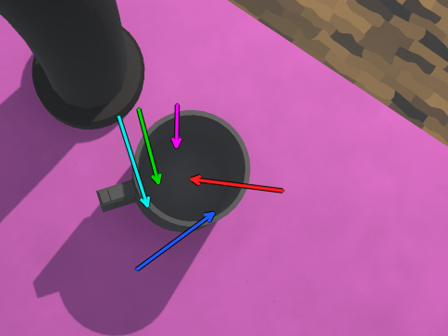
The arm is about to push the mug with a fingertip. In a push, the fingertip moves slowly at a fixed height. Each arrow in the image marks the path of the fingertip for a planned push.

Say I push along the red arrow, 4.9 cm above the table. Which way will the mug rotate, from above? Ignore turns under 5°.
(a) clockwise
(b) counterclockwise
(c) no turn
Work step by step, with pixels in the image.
The push goes from (282, 190) to (191, 179).
In the image, it goes mostly left.
The center of mass is at (178, 178).
The push's line passes through the center of mass.
Pushing left, through the center of mass, slides it with almost no turn.
Answer: c
